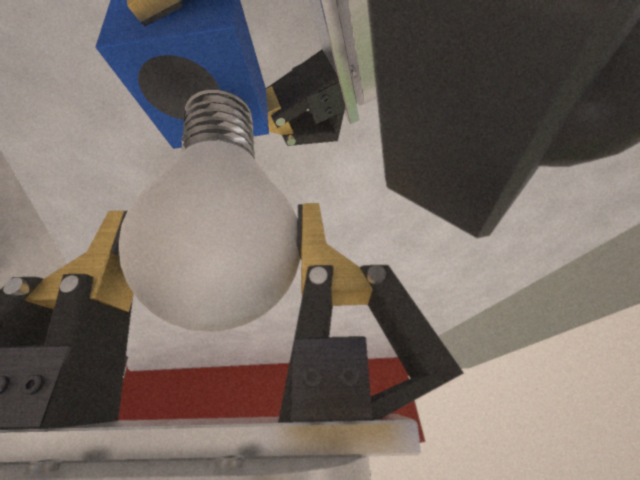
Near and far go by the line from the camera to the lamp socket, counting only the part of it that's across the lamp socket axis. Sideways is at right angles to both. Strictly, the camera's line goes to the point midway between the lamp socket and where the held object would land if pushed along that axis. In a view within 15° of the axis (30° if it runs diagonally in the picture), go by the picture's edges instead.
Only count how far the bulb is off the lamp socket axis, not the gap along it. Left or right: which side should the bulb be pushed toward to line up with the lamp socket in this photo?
left

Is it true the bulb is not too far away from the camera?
No

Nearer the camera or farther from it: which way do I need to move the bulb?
Nearer the camera.

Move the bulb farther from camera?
No
